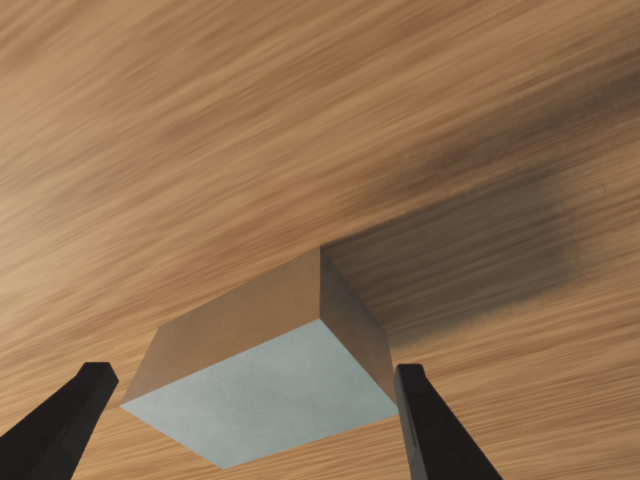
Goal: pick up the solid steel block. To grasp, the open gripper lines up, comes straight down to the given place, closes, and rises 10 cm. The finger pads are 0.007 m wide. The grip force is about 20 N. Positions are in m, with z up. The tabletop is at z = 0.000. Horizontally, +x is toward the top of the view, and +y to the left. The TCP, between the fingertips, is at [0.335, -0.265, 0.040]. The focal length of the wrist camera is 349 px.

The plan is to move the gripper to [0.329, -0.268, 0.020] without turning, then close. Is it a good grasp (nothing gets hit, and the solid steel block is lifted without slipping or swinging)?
No

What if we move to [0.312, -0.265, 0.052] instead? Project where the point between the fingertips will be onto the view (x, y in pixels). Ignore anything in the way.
[256, 455]

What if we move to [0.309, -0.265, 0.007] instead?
[274, 342]

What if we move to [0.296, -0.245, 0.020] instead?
[221, 387]

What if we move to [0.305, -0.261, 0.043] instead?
[250, 433]

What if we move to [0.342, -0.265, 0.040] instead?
[252, 356]

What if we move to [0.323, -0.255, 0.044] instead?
[223, 407]
